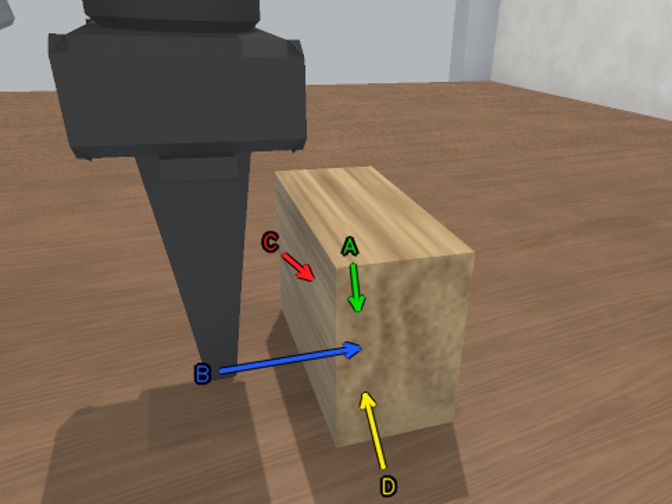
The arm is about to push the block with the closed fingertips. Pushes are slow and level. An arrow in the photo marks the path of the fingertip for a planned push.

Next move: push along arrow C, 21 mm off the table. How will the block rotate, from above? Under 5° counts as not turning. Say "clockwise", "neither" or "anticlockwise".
neither
